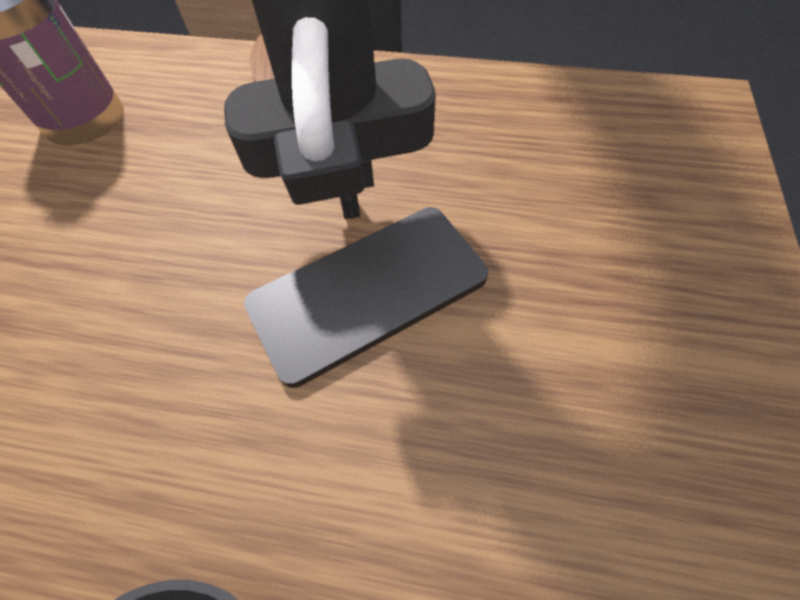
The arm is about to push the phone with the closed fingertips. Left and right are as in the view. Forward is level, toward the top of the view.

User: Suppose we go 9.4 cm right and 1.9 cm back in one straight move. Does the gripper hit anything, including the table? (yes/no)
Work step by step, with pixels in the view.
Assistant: Path of the gripper's tip: [350, 207] to [489, 226]
Height above the table: 0.4 cm to 0.4 cm
After 3.0 cm, a finger hits the phone at [402, 222].
Answer: yes
